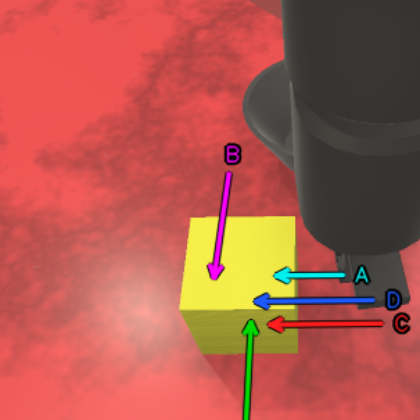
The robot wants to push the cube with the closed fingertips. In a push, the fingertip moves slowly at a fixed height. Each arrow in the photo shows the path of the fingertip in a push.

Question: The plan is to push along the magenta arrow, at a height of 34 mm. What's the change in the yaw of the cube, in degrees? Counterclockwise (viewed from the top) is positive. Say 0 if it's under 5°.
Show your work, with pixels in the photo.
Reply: The push goes from [228, 173] to [214, 277].
In the photo, it goes mostly down.
The center of mass is at [246, 288]. Projected to the push's height, it's at [244, 280].
The push's line passes left of the center of mass.
Pushing down, left of the center of mass, turns it counterclockwise.
Answer: 34
